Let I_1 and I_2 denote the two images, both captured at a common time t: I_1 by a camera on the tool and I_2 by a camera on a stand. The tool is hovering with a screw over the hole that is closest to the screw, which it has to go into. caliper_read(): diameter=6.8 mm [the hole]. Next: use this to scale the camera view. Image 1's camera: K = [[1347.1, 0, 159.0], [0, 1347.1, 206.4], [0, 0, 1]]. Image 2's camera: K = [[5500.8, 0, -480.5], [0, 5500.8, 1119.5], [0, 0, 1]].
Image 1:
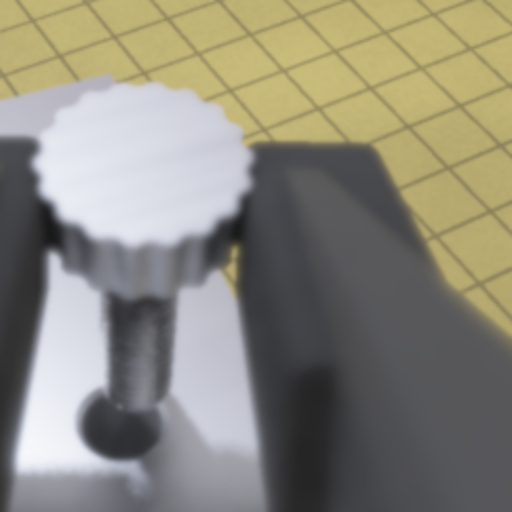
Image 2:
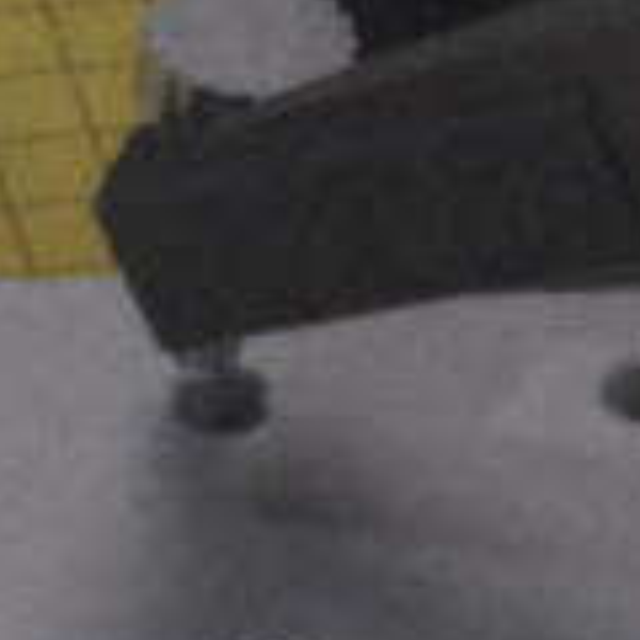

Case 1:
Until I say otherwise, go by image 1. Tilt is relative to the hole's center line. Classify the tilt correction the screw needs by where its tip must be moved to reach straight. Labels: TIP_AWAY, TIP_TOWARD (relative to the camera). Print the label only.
TIP_TOWARD

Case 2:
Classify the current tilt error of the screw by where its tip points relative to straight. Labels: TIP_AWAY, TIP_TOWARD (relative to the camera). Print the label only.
TIP_AWAY

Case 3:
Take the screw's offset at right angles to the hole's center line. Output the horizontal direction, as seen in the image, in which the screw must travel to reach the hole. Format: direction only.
left

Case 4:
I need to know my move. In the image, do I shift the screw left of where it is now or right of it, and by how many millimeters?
Left of it, 1 mm

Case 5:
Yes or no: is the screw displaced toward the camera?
No
